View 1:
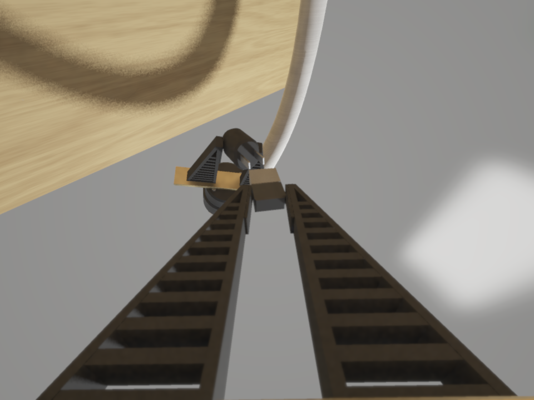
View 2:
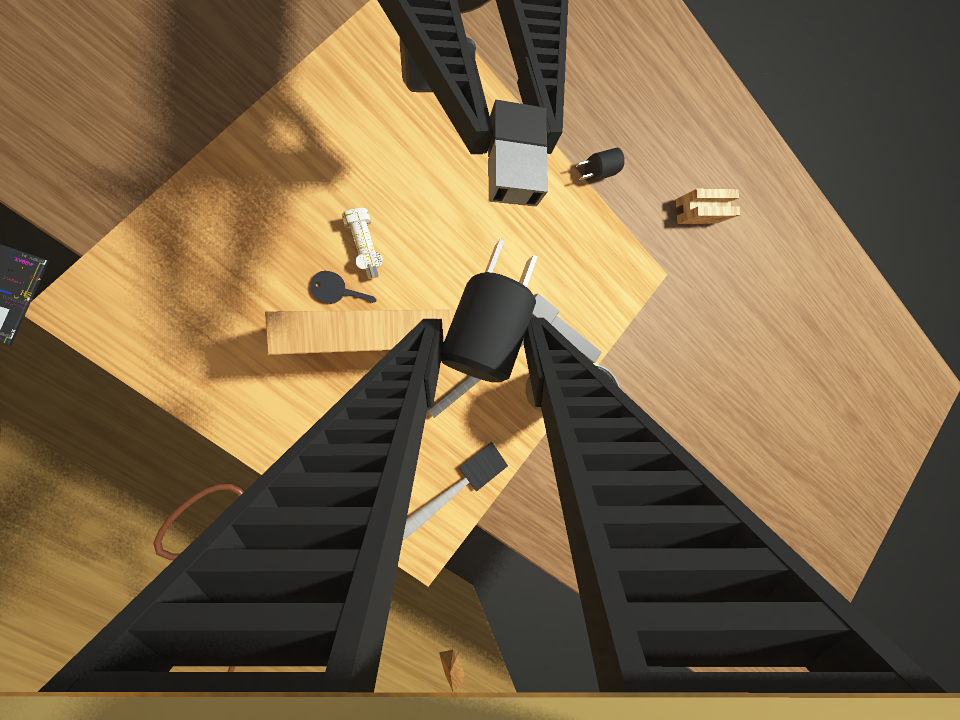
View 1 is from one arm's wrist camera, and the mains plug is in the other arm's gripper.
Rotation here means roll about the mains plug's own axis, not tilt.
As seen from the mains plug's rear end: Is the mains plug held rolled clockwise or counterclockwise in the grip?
clockwise

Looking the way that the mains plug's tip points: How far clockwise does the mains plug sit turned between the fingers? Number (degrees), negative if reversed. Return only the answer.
+16
